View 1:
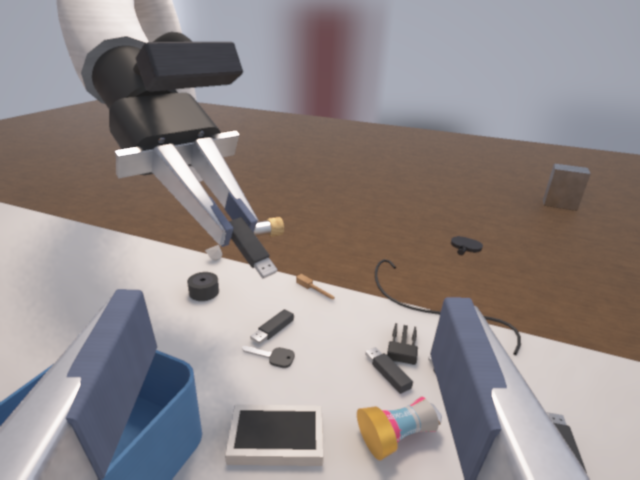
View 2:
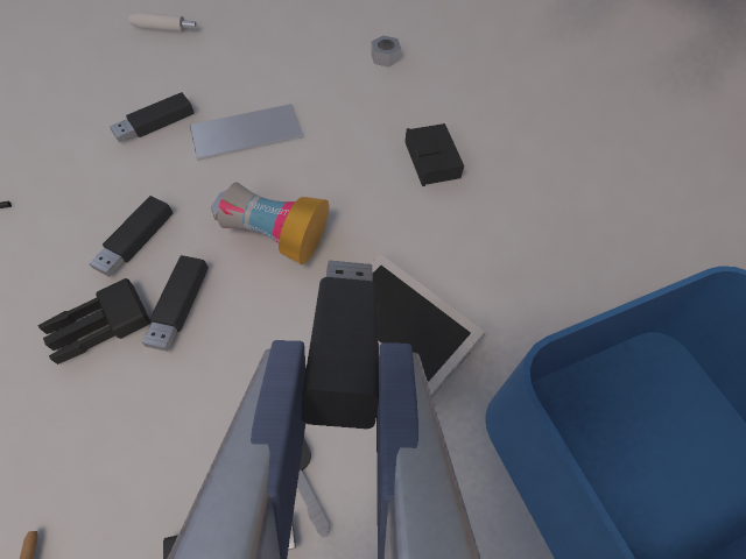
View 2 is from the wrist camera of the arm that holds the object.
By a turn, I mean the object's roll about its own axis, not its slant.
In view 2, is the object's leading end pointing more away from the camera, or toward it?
Away
